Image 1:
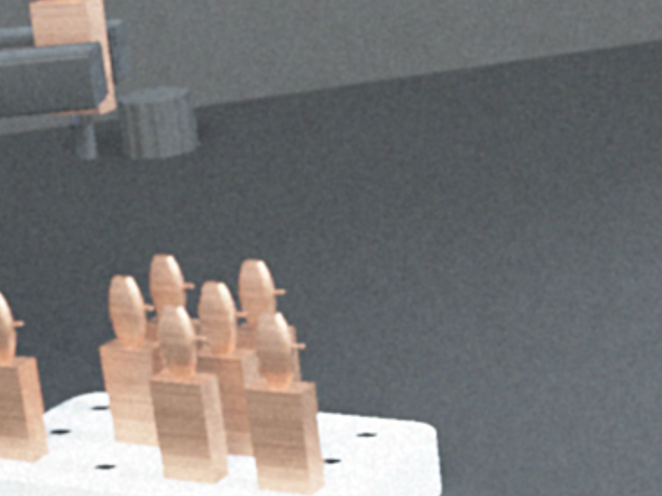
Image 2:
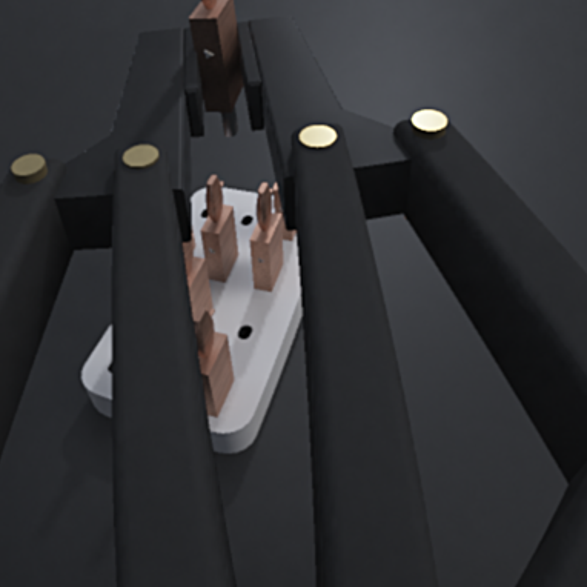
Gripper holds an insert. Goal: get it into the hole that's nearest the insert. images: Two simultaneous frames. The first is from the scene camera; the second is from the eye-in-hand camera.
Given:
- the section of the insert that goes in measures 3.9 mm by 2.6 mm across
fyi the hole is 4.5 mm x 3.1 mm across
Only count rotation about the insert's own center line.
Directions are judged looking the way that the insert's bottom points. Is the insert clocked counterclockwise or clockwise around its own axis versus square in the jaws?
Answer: Clockwise
